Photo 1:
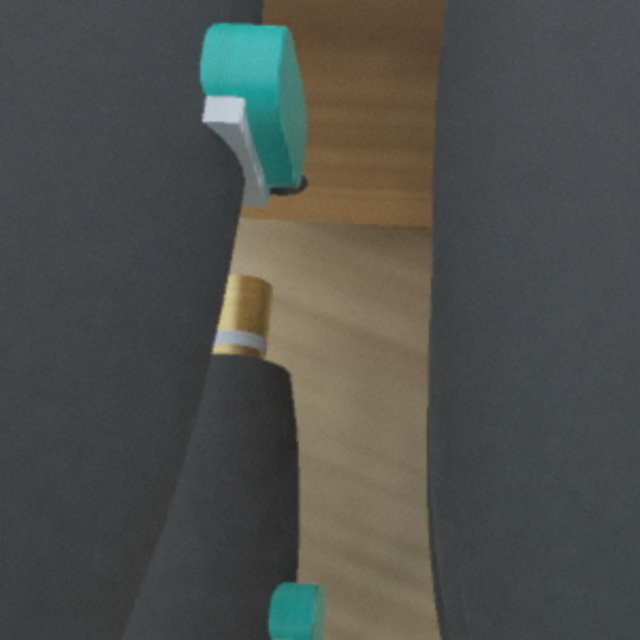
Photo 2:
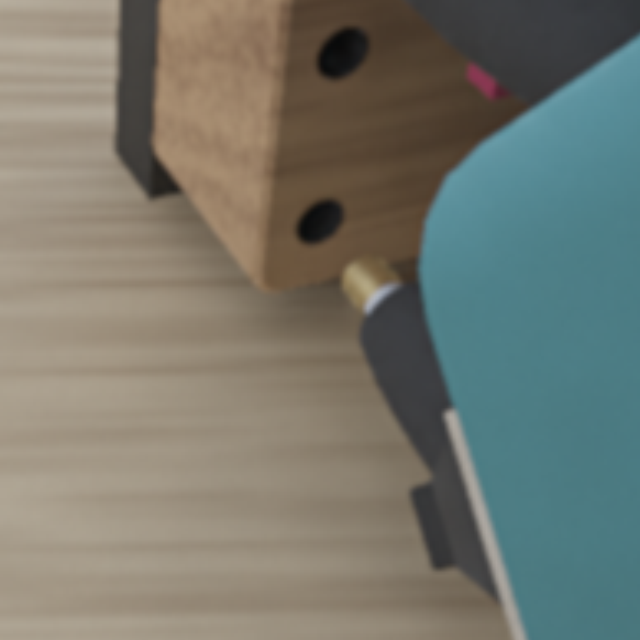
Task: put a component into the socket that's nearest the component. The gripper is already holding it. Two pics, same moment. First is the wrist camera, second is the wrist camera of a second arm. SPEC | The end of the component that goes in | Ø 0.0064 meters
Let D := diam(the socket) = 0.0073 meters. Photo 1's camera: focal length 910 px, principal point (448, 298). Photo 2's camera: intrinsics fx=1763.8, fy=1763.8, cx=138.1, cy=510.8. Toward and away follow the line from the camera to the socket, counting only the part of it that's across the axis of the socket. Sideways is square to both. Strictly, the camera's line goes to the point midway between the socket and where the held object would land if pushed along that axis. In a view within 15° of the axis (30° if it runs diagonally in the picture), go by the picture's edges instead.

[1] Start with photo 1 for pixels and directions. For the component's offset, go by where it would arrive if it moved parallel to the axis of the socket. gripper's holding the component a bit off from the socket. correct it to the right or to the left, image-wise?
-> to the right

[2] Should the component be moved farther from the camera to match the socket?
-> Yes

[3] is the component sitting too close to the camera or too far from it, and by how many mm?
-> too close to the camera, 1.6 mm
